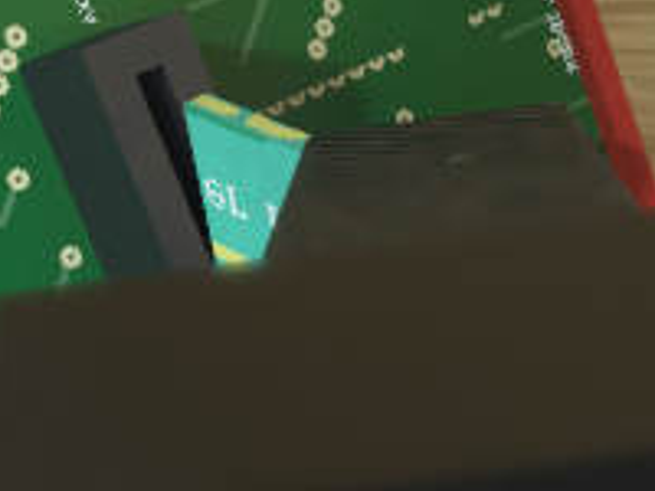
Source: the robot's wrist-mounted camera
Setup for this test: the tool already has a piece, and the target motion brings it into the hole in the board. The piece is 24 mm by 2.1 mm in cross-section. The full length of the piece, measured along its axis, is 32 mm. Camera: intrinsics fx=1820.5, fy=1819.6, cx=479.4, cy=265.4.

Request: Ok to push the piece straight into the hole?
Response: No. Swing the piece's back end 18 degrees up in the image and 11 degrees closer to the camera, pivoting on its leading end. Shift the piece 2.1 mm up in the image and 1.7 mm farther from the camera. Then slide it straight in.
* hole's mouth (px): (206, 212)
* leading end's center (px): (222, 239)
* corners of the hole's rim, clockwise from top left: (135, 75), (162, 64), (274, 343), (249, 357)
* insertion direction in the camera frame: [-0.56, 0.00, 0.83]
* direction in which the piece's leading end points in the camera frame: [-0.69, -0.30, 0.66]
